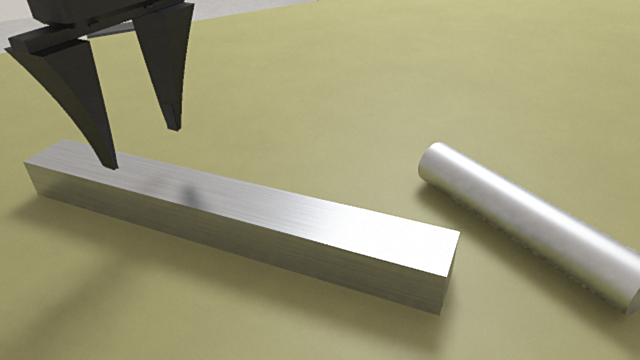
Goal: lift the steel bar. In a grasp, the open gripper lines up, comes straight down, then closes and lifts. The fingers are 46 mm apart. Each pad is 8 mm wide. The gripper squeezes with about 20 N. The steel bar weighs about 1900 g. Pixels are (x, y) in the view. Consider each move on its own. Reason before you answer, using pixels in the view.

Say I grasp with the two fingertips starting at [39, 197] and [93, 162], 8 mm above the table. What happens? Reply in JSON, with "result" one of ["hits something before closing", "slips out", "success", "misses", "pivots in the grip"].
Way in: clear.
The fingers overlap it by 19 mm from their tips.
Width at the pads: 32 mm
Once gripped, the pads press on it head-on.
Weight: about 1900 g
Center of mass: [216, 210], 121 mm horizontally from the middle of where it's gripped
That's more twist than the pads can resist.
Answer: {"result": "pivots in the grip"}

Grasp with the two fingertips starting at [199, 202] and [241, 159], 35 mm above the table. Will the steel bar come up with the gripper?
Way in: clear.
Between the pads: nothing. They close 8 mm short of it.
Answer: No
